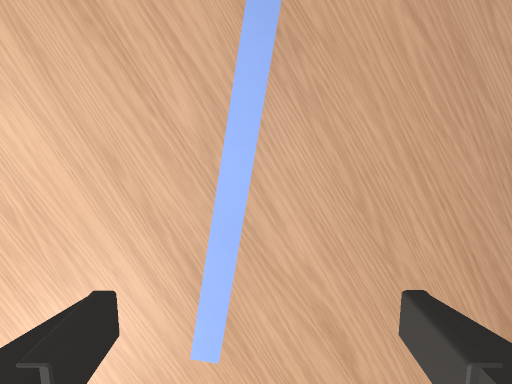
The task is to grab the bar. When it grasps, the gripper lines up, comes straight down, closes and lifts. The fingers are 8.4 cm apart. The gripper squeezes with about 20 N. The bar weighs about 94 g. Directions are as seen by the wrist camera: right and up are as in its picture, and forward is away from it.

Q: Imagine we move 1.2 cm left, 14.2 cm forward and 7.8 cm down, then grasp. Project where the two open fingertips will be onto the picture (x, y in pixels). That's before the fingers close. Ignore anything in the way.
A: [181, 351] and [298, 351]

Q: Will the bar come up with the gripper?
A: No

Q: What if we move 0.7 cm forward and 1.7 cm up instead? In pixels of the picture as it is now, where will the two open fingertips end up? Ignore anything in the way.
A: [127, 254] and [390, 253]

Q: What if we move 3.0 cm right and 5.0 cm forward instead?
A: [231, 273] and [420, 273]

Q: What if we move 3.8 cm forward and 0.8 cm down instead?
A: [157, 299] and [361, 299]
